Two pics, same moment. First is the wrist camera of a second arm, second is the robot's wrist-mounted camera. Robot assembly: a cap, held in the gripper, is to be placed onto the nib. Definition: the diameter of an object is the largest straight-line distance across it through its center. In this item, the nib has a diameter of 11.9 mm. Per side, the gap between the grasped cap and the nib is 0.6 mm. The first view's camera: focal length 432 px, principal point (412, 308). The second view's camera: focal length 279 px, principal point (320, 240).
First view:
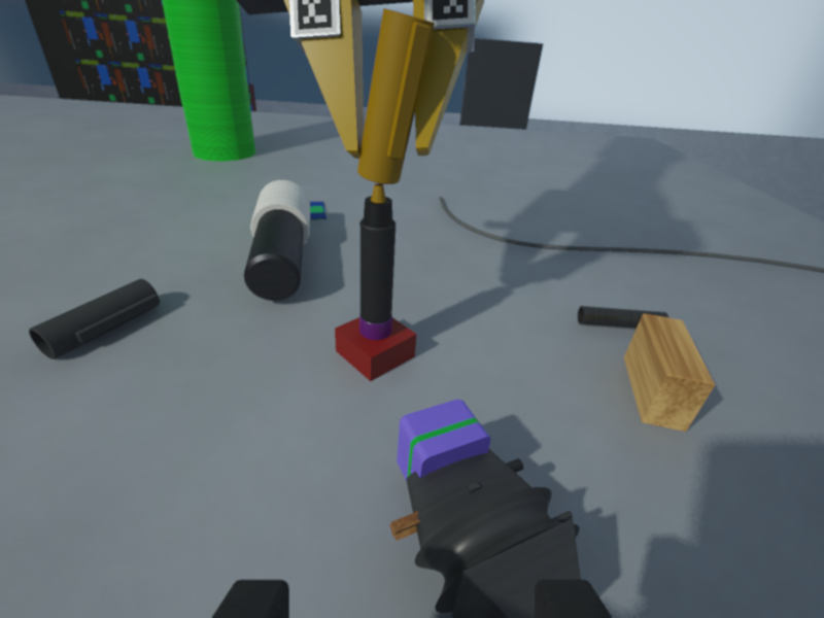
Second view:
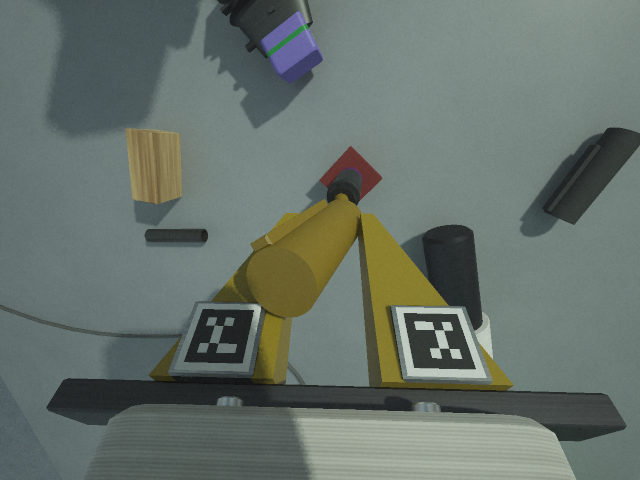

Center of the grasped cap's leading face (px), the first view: (378, 176)
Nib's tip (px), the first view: (378, 185)
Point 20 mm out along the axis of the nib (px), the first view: (380, 128)
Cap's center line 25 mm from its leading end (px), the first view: (391, 107)
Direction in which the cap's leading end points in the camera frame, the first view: [-0.23, 0.80, 0.56]
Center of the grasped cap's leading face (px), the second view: (341, 220)
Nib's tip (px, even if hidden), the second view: (339, 204)
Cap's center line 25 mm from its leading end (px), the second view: (321, 241)
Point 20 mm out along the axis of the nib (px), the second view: (334, 217)
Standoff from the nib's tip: 1 mm
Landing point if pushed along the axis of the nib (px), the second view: (342, 219)
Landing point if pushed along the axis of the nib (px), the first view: (378, 179)
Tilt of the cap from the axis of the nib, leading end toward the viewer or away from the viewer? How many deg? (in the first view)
2 degrees away
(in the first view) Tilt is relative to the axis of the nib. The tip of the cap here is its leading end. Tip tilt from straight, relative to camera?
2° away from the camera.
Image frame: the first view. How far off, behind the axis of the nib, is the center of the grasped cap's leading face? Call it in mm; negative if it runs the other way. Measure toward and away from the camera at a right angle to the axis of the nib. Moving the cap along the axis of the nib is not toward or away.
6
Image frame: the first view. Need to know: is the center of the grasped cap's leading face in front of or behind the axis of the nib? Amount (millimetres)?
6 mm behind
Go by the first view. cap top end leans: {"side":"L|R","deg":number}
{"side":"R","deg":9}
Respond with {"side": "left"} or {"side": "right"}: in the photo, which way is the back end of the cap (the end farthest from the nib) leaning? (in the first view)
{"side": "right"}
